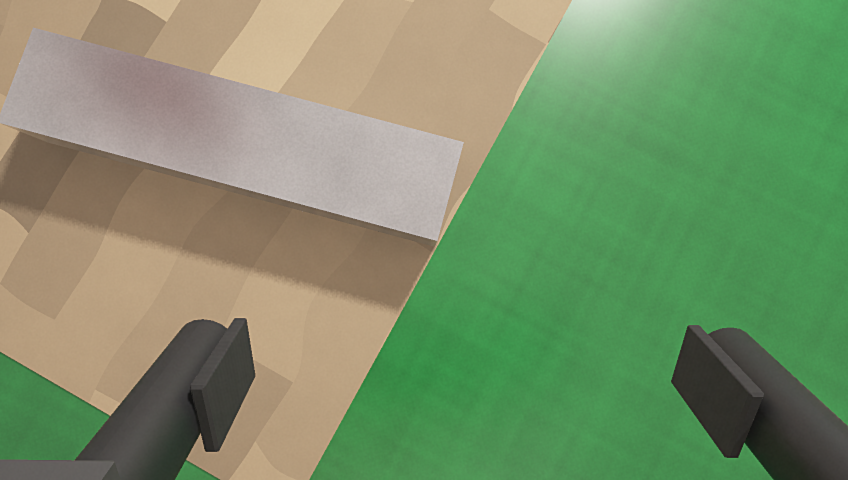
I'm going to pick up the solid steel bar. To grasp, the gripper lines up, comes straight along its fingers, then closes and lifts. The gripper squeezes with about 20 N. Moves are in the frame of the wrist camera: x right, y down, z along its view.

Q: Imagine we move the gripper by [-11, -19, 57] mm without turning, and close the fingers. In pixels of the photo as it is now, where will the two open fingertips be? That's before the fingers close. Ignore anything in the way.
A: [282, 248] and [546, 252]

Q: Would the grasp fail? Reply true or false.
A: true

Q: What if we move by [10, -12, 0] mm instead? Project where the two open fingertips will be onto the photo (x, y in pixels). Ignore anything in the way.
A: [303, 287] and [728, 294]

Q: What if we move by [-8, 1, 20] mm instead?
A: [250, 332] and [601, 338]
